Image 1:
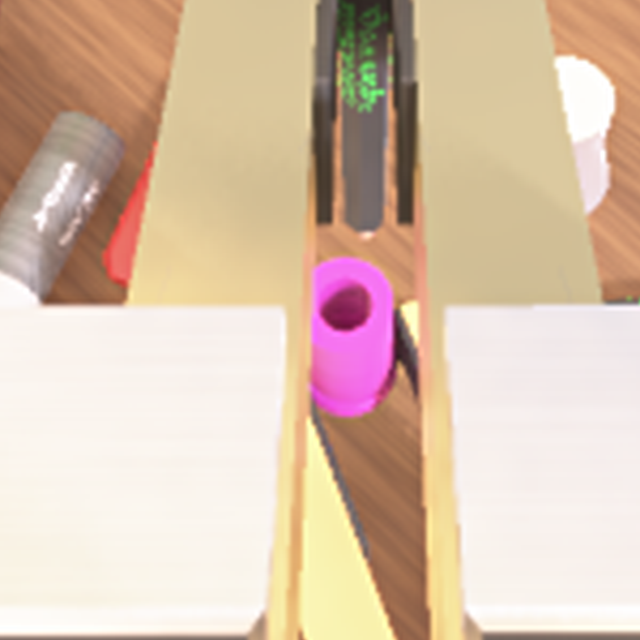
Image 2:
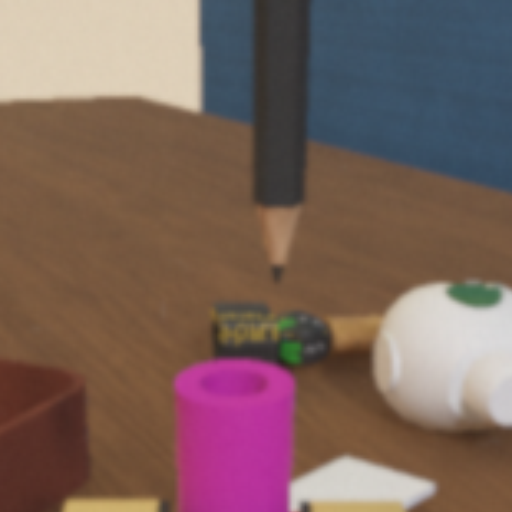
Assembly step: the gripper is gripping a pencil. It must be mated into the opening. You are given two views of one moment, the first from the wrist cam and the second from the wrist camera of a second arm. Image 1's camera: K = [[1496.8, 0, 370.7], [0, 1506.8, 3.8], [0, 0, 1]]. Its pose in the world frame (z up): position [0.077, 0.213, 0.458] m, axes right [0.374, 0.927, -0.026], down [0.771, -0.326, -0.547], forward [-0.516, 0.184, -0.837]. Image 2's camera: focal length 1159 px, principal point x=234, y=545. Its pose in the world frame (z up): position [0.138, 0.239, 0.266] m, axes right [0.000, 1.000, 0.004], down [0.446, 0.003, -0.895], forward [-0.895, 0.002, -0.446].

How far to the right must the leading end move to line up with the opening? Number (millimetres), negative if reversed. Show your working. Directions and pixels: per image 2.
Leading end at x=277, y=281, opening at x=234, y=382
Gap along the axis ≈ 12.6 mm
Pushed straight in, it lands at x=275, y=366
Its miss has a component of 40.8 px to the right
Scale that way ≈ 7.02 px/mm
Offset = 40.8 / 7.02 = 5.8 mm
=> -5.8
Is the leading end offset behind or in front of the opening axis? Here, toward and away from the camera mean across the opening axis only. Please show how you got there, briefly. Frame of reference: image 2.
Image 2: leading end at x=277, y=281, opening at x=234, y=382
Image 1: leading end at x=364, y=237, opening at x=345, y=304
Let g be the gap along the axis, d the offset away from image 2's camera, and s the offset to the right in image 2
s ≈ 5.8 mm
In image 2 it looks 13.9 mm out along the axis: 0.92 g + 0.4 d - 0.01 s = 13.9
In image 1 it looks 10.8 mm out along the axis: 0.29 g + 0.91 d + 0.3 s = 10.8
Solving: g = 12.6 mm, d = 5.9 mm
=> Behind
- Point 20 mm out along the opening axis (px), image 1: x=343, y=267
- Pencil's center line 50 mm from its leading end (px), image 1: x=364, y=116
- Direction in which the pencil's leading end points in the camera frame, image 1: [0.00, 0.47, 0.88]
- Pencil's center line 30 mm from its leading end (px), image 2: x=281, y=49
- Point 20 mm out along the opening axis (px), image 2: x=234, y=241
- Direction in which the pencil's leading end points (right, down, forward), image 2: [0.00, 0.85, 0.53]
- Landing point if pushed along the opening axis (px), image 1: x=364, y=262
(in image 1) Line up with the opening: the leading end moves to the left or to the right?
Left
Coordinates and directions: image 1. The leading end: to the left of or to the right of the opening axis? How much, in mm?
Right, 3.5 mm
